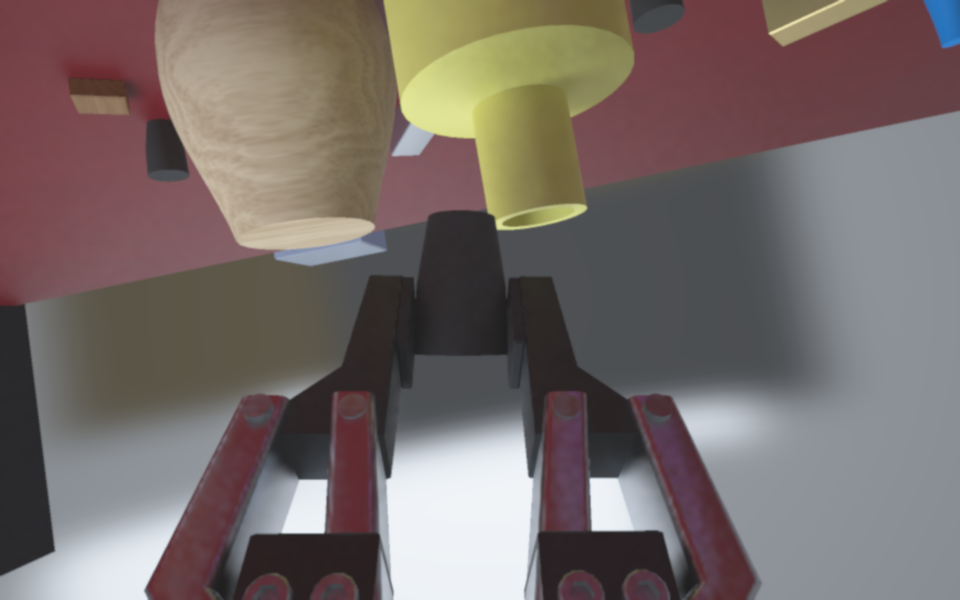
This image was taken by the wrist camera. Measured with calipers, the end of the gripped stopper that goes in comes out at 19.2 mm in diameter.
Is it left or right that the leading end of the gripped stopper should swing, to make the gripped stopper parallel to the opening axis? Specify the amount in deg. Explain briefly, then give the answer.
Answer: Leading end at [461, 217]
20 mm back along its center line: [461, 309]
If it were straight, that would be at [476, 308]
The difference has a component of 15.6 px left
At about 4.63 px/mm, that's 15.6 / 4.63 = 3.4 mm
Its tail end leans asin(3.4 / 20) = 10° that way, so its leading end points right
Answer: Left, 10°

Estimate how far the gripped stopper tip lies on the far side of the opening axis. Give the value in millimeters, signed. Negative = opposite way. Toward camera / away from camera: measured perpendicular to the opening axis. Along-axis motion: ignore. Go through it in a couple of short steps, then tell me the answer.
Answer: Leading end at [461, 217], opening at [538, 217]
Gap along the axis ≈ 2.2 mm
Pushed straight in, it lands at [459, 207]
Its miss has a component of 23.7 px toward the camera
Scale that way ≈ 0.84 px/mm
Offset = 23.7 / 0.84 = 28.2 mm
Answer: -28.2
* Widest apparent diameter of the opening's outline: 74 px
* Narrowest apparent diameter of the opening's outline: 14 px
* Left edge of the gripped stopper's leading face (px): [428, 218]
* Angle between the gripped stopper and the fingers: 42°
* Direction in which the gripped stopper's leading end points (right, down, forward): [0.00, -1.00, 0.07]
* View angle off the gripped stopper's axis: 78°
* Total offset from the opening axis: 33.4 mm
